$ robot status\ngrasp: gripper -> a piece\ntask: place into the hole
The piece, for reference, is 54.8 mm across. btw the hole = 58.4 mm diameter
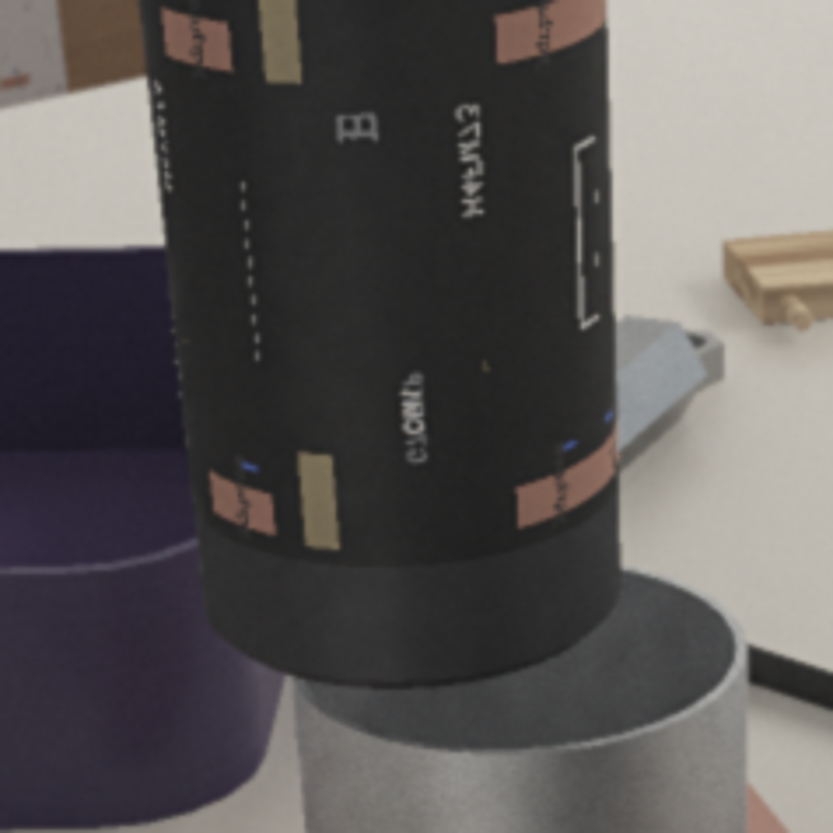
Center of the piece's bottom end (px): (414, 604)
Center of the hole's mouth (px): (518, 649)
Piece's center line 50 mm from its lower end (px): (389, 231)
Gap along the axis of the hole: 8 mm
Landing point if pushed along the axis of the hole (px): (418, 657)
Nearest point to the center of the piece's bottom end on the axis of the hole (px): (516, 596)
